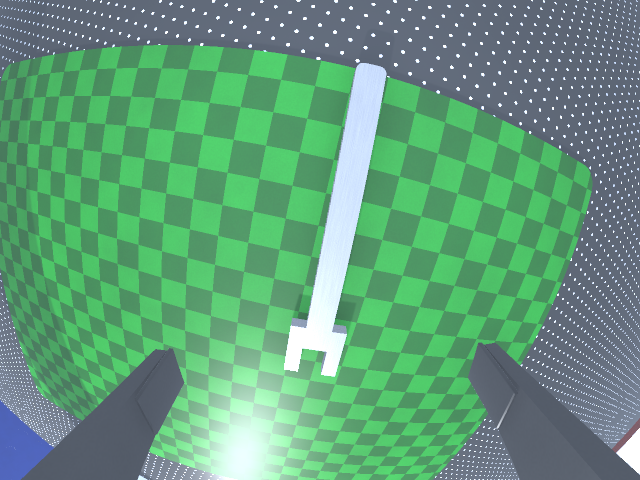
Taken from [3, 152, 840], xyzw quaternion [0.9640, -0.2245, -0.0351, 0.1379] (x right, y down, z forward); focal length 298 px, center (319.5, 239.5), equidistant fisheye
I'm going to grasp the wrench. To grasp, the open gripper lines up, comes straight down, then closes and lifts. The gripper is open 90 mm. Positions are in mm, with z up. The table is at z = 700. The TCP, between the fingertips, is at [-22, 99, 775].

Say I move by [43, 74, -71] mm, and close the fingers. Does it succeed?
Yes.

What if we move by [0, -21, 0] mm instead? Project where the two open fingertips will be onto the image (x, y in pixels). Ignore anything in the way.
[217, 410] and [480, 397]

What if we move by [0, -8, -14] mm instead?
[206, 357] and [460, 351]
